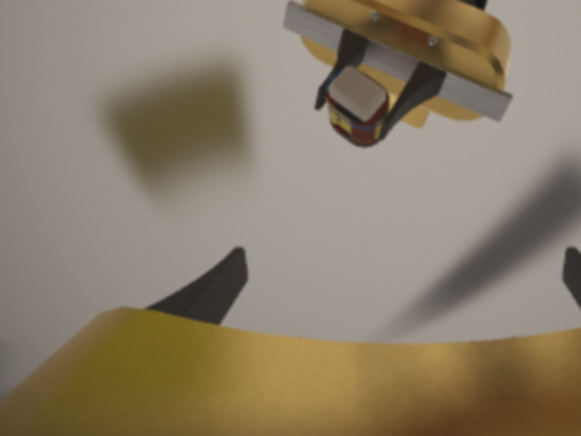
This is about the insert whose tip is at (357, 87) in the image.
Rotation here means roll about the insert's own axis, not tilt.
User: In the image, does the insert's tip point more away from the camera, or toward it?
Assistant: Toward
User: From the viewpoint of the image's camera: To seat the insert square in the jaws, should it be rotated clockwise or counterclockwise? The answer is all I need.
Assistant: Counterclockwise
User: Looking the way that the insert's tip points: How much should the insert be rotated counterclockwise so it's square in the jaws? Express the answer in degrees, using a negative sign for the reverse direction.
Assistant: -12
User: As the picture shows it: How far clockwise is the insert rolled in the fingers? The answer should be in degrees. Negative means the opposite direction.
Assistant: 12
